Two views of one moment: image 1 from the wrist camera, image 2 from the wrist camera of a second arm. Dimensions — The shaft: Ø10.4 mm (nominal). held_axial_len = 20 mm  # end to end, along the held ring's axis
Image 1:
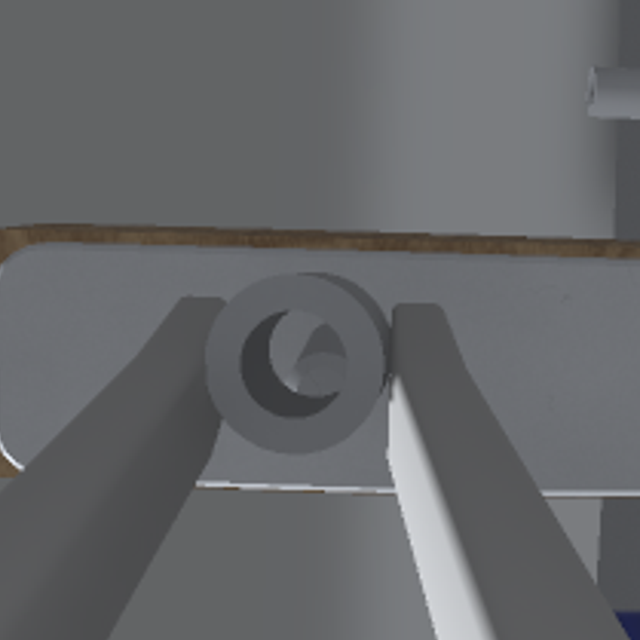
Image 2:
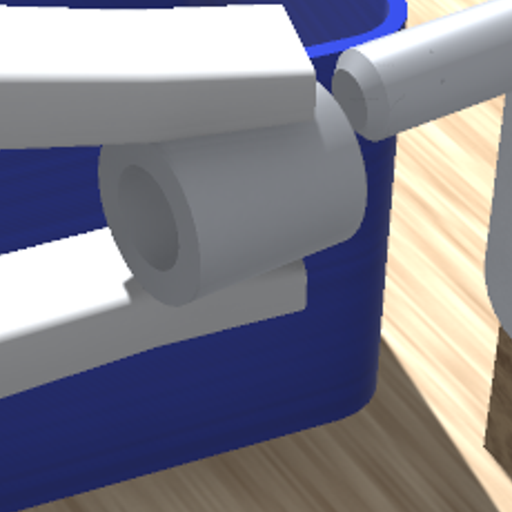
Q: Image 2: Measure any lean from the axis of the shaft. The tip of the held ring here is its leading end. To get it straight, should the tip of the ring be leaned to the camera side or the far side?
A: Lean it 4.4° to the camera side.

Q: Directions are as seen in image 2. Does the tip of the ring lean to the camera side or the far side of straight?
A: It leans to the far side, by 4.4°.

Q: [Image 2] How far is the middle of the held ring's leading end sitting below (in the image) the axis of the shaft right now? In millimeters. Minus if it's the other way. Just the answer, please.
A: 4

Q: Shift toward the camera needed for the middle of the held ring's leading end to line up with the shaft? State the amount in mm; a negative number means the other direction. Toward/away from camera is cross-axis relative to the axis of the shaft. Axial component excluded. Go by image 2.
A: -5
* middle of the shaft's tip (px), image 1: [323, 395]
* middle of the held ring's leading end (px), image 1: [315, 350]
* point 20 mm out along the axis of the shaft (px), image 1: [313, 425]
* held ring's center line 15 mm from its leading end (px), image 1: [299, 360]
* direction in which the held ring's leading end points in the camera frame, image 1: [0.00, -0.01, 1.00]
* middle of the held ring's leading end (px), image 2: [313, 156]
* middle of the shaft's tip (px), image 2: [349, 100]
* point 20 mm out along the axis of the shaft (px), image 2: [188, 157]
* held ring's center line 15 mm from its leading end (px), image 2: [193, 201]
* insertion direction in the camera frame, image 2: [0.85, -0.34, 0.40]
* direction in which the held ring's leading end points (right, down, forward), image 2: [0.82, -0.33, 0.47]
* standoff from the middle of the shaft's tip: 9 mm
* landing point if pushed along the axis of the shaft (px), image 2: [385, 129]
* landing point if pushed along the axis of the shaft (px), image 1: [319, 340]

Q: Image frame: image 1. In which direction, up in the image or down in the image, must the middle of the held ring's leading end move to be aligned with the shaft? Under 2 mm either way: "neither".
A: down

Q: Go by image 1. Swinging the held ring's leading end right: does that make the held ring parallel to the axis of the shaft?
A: no

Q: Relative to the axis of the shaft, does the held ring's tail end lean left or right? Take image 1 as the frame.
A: left
